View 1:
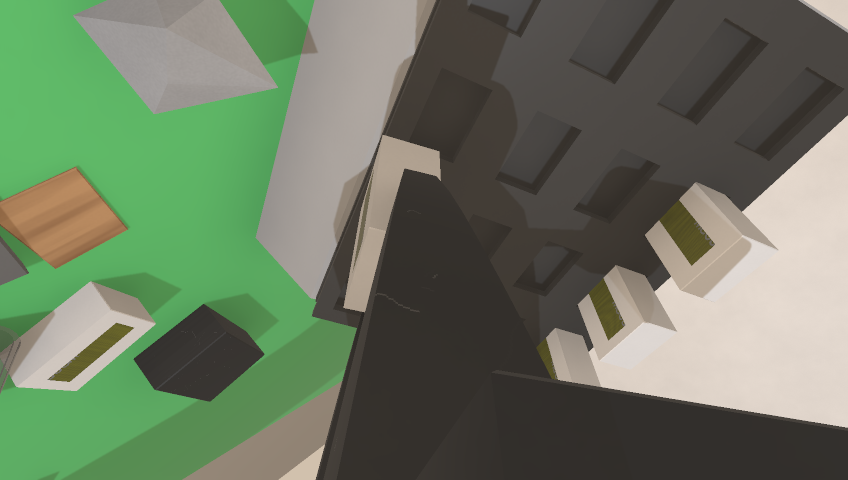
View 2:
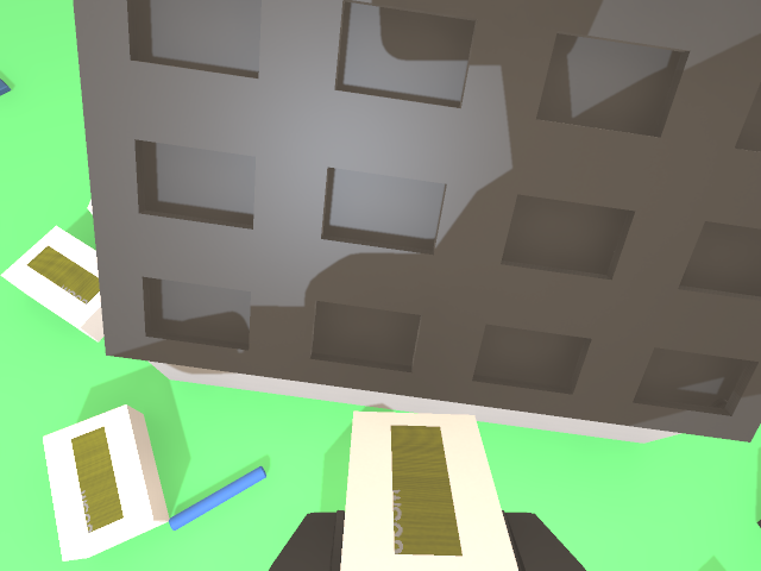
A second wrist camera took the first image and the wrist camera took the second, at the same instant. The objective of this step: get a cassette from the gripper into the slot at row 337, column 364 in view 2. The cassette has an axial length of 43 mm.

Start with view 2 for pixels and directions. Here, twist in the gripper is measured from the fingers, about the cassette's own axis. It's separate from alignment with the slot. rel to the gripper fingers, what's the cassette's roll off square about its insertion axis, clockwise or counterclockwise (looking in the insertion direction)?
clockwise

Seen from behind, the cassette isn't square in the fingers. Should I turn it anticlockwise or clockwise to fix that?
anticlockwise

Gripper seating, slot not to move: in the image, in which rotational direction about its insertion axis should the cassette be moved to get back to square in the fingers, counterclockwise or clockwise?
Counterclockwise

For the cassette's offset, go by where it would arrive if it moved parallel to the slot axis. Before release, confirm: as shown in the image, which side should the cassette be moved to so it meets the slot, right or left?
Left

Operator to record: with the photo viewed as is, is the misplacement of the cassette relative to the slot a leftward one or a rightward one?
Rightward

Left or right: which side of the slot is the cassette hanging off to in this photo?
right

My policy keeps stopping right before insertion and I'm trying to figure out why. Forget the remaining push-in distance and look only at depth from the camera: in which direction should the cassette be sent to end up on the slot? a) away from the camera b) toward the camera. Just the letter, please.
b

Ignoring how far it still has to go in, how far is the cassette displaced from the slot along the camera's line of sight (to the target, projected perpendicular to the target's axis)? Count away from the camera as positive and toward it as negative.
+14 mm

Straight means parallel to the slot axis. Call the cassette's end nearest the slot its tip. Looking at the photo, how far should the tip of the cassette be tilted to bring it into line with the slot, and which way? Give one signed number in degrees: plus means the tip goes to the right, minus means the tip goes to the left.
2°

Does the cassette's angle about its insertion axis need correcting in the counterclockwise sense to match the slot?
No.

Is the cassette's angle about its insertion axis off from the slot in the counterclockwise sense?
Yes.
